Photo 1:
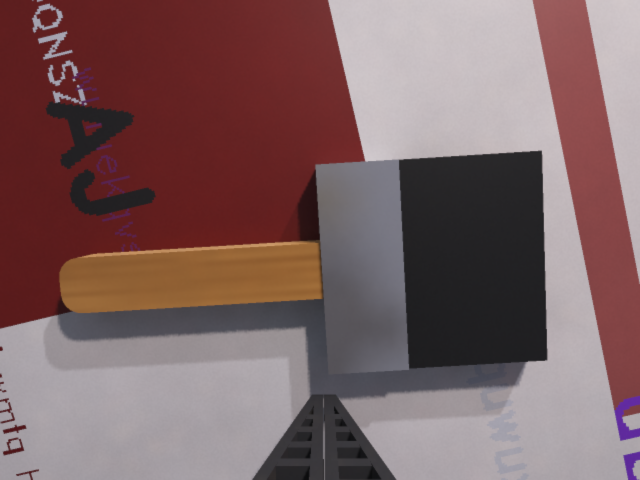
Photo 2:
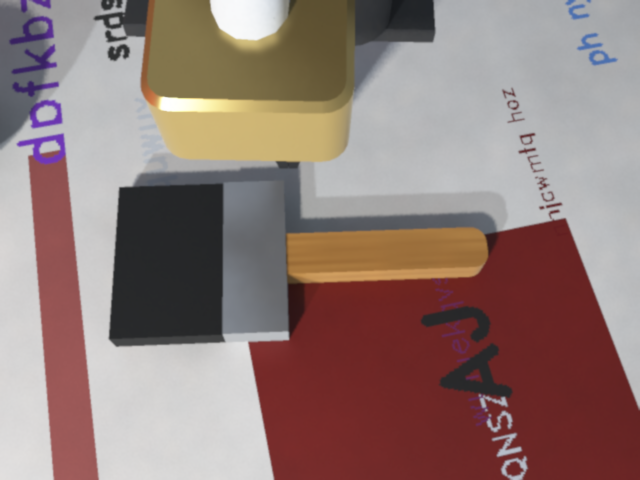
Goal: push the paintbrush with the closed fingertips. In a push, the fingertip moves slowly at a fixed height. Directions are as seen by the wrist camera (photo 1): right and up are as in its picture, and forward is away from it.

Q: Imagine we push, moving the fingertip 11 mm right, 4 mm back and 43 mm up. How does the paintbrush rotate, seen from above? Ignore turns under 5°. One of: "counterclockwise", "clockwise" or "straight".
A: straight

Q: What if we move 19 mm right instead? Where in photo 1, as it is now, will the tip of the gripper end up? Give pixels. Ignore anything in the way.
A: (379, 400)

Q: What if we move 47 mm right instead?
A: (463, 400)
